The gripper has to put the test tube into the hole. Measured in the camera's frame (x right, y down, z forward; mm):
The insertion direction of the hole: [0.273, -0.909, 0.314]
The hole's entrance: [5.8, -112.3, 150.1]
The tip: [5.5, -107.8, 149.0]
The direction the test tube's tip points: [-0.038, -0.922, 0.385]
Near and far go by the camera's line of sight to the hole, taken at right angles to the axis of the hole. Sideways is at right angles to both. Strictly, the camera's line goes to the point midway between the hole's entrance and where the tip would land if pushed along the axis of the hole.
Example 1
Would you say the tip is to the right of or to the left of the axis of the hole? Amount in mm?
Right, 1 mm

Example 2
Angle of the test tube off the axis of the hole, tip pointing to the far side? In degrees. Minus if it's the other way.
10

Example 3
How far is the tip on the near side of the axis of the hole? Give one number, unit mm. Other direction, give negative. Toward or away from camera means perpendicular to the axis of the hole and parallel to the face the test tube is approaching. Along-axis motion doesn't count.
0

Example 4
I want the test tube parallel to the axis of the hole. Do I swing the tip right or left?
Right
